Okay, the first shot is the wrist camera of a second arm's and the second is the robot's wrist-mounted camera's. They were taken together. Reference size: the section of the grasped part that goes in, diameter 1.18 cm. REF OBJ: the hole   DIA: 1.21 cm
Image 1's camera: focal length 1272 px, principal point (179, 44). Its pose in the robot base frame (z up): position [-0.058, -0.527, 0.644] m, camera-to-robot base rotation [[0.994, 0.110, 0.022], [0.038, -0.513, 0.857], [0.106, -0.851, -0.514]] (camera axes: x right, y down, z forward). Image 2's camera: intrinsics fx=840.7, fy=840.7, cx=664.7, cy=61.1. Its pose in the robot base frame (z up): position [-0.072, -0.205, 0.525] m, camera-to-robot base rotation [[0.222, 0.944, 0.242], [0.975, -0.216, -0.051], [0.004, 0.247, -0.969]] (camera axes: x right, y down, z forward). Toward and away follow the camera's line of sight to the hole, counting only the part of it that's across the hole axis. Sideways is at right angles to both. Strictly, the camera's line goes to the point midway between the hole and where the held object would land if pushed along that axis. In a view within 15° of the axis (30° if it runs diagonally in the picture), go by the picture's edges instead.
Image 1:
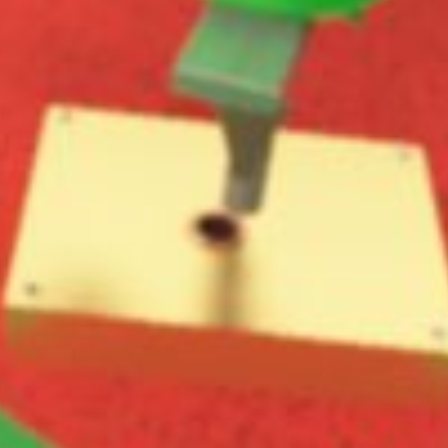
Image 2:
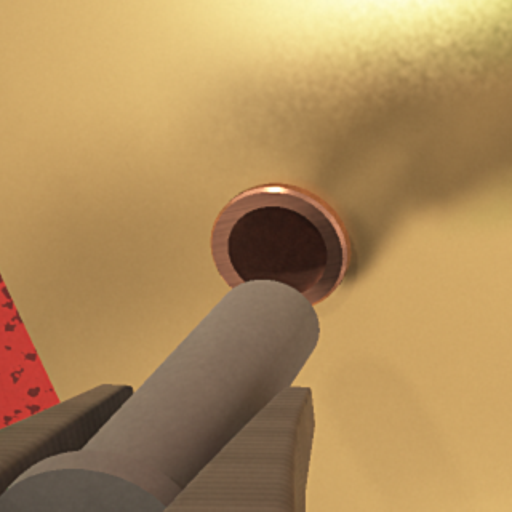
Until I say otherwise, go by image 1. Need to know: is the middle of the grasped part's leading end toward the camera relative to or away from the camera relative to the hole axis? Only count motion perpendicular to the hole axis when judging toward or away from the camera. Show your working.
Image 1: tip at (241, 203), hole at (217, 227)
Image 2: tip at (267, 326), hole at (277, 251)
Let g be the gap along the axis, d the offset away from image 1's camera, and s the offset to the right in image 1
s ≈ 5.3 mm
In image 1 it looks 7.2 mm out along the axis: 0.78 g + 0.63 d - 0.01 s = 7.2
In image 2 it looks 6.6 mm out along the axis: 0.58 g - 0.64 d + 0.5 s = 6.6
Solving: g = 8.2 mm, d = 1.3 mm
So: Away
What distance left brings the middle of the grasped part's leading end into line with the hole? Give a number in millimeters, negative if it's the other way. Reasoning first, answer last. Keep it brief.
Tip at (241, 203), hole at (217, 227)
Gap along the axis ≈ 8.3 mm
Pushed straight in, it lands at (237, 227)
Its miss has a component of 19.9 px right
Scale that way ≈ 3.77 px/mm
Offset = 19.9 / 3.77 = 5.3 mm
So: 5.3
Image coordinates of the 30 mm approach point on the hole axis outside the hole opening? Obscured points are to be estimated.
(231, 135)
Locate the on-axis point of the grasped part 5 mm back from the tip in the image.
(244, 188)
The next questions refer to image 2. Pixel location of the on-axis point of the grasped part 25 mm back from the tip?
(141, 486)
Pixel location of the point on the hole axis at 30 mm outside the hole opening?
(126, 410)
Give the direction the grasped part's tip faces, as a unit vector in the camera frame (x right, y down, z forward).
[-0.02, -0.25, 0.97]
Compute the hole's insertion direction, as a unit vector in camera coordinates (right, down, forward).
[0.00, -0.25, 0.97]
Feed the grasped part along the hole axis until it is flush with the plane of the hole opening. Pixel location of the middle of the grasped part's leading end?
(298, 289)
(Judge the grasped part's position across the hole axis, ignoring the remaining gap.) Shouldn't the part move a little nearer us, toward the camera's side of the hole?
Yes
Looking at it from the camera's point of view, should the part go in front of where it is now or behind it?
front
